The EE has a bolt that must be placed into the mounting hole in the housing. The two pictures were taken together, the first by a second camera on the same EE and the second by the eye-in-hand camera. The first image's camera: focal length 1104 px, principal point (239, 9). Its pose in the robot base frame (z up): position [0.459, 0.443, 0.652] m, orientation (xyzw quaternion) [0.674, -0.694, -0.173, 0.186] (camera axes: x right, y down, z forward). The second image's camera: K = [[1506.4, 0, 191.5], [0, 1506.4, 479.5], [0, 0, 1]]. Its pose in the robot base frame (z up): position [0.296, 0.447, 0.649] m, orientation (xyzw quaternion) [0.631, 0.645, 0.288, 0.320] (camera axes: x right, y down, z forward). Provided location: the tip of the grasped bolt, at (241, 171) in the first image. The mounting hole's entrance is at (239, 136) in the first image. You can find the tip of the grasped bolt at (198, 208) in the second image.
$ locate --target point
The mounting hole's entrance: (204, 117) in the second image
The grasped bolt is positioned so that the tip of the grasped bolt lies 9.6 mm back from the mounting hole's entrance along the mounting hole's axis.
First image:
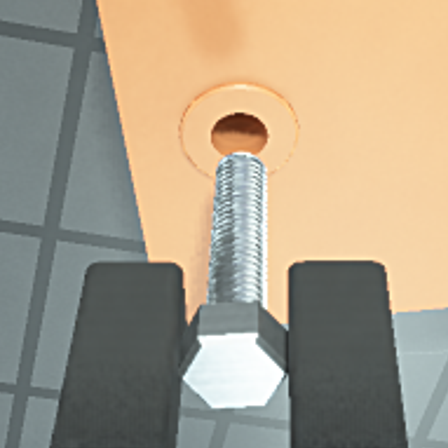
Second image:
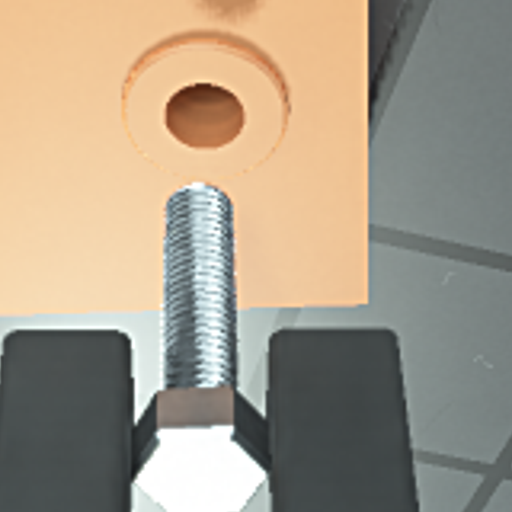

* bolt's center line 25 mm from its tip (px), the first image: (234, 337)
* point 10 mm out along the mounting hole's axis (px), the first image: (241, 187)
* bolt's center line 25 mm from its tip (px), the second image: (200, 430)
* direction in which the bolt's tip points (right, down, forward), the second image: [0.00, -0.77, 0.64]
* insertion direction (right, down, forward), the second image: [0.05, -0.78, 0.63]
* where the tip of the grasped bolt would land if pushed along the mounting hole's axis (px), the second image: (203, 136)
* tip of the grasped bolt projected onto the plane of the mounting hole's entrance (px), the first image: (239, 122)
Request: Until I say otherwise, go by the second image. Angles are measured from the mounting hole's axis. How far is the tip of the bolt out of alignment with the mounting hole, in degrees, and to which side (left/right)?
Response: 3 degrees, left
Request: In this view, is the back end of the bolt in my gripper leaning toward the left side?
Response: No
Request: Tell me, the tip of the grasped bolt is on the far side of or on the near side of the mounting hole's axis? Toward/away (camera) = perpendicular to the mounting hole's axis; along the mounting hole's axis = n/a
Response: far side
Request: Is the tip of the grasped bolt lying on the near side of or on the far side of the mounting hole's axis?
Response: far side
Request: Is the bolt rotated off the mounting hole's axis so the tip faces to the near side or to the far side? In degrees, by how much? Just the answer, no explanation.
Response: far side, 1°
